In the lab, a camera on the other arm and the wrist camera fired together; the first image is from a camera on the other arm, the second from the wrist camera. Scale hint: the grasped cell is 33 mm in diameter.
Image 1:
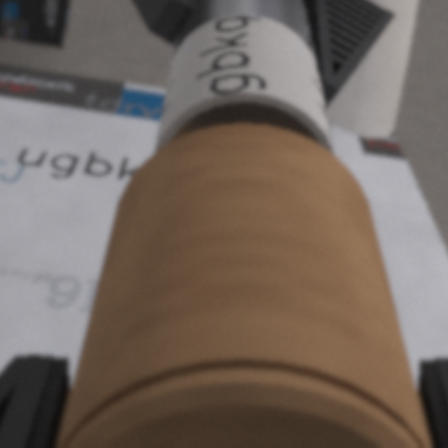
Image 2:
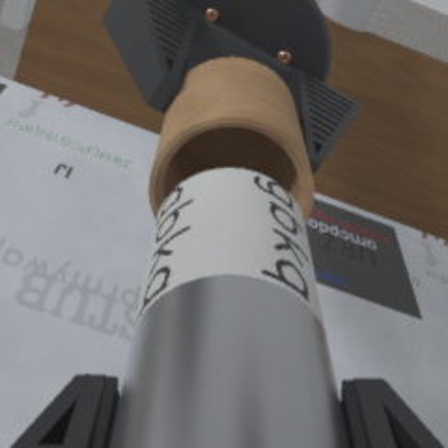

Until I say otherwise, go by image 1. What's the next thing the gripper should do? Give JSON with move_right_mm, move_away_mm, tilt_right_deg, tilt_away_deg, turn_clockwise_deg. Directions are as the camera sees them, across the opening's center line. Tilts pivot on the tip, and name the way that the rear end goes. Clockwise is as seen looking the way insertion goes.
{"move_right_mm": -0.2, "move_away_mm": -0.2, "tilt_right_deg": 0, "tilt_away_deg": 0, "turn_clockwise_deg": 0}
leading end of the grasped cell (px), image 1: (244, 175)
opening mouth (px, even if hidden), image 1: (243, 238)
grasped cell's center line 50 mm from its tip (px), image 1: (243, 42)
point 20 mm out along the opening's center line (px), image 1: (243, 157)
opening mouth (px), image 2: (231, 193)
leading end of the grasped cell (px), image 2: (230, 233)
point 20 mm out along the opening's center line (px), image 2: (231, 249)
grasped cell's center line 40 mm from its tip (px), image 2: (229, 412)
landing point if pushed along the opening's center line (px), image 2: (230, 193)
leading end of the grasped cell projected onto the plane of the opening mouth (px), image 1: (244, 239)
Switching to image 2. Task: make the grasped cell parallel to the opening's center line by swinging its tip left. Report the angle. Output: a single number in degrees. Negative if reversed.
0
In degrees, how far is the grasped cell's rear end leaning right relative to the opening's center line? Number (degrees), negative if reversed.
0
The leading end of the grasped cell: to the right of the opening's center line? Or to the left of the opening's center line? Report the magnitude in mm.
left, 0.2 mm
